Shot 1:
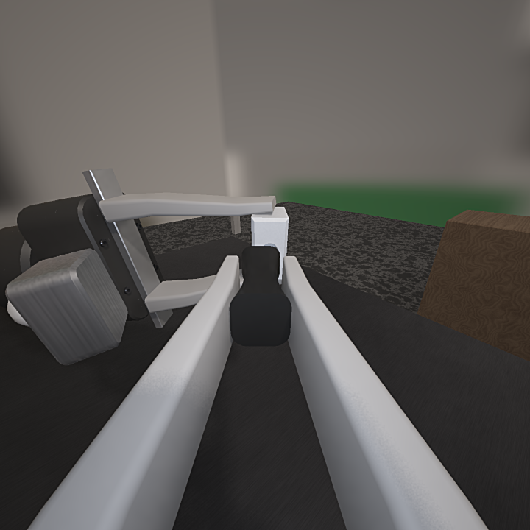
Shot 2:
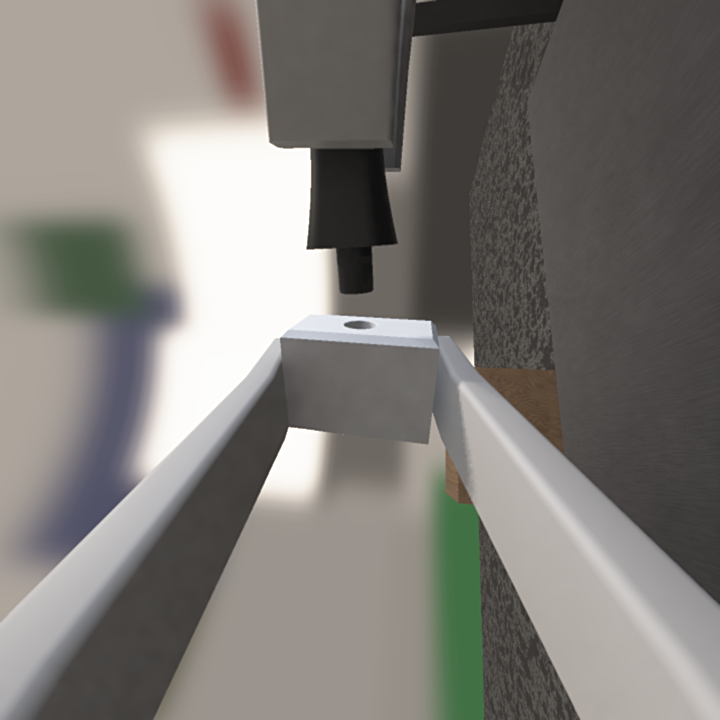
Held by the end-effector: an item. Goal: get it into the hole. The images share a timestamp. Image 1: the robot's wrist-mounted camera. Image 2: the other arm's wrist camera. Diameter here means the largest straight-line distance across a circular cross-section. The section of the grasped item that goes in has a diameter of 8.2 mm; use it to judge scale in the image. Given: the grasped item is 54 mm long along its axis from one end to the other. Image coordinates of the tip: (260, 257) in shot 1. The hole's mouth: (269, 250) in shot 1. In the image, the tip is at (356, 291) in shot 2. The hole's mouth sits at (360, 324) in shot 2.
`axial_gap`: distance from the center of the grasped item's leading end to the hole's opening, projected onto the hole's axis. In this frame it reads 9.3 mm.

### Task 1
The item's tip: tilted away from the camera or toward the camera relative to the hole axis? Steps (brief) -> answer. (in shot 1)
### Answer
If it were straight, the item would be seen about 25° from end-on
It's seen about 21° from end-on
Its tail end leans 25 - 21 = 4° toward the camera, so its tip points away from the camera
Final answer: Away
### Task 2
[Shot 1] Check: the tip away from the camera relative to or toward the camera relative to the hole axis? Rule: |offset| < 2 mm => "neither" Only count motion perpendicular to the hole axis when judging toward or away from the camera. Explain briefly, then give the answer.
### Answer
Shot 1: tip at (260, 257), hole at (269, 250)
Shot 2: tip at (356, 291), hole at (360, 324)
Let g be the gap along the axis, d the offset away from shot 1's camera, and s the offset to the right in shot 1
s ≈ -4.9 mm
In shot 1 it looks 3.1 mm out along the axis: 0.4 g + 0.92 d + 0.04 s = 3.1
In shot 2 it looks 7.7 mm out along the axis: 0.96 g - 0.03 d + 0.26 s = 7.7
Solving: g = 9.3 mm, d = -0.5 mm
Final answer: neither
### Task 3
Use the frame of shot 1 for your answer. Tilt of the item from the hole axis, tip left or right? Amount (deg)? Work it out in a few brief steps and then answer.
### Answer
Tip at (260, 257)
50 mm back along its center line: (260, 313)
If it were straight, that would be at (260, 323)
The difference has a component of 0.7 px right
At about 3.14 px/mm, that's 0.7 / 3.14 = 0.2 mm
Its tail end leans asin(0.2 / 50) = 0° that way
Final answer: 0°
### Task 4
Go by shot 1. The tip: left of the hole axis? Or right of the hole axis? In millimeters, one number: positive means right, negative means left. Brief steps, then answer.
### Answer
Tip at (260, 257), hole at (269, 250)
Gap along the axis ≈ 9.3 mm
Pushed straight in, it lands at (260, 250)
Its miss has a component of 8.8 px left
Scale that way ≈ 1.8 px/mm
Offset = 8.8 / 1.8 = 4.9 mm
Final answer: -4.9
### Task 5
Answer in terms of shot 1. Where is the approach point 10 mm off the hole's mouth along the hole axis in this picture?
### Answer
(270, 258)
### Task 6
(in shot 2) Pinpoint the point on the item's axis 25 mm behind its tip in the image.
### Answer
(349, 169)
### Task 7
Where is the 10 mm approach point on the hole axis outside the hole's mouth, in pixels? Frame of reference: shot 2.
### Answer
(361, 285)
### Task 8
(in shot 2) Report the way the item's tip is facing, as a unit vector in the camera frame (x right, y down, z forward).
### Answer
[0.06, 0.93, 0.36]
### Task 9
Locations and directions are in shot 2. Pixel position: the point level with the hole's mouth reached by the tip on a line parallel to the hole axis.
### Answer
(356, 329)
